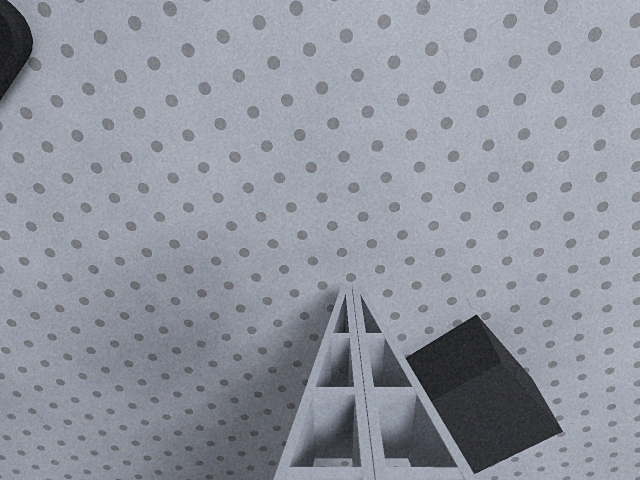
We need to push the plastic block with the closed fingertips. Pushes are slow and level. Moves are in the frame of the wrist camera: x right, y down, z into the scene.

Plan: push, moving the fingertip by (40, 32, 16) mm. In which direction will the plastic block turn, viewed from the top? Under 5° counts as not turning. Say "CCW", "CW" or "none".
none

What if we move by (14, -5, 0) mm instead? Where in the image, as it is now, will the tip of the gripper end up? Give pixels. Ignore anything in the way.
(387, 292)
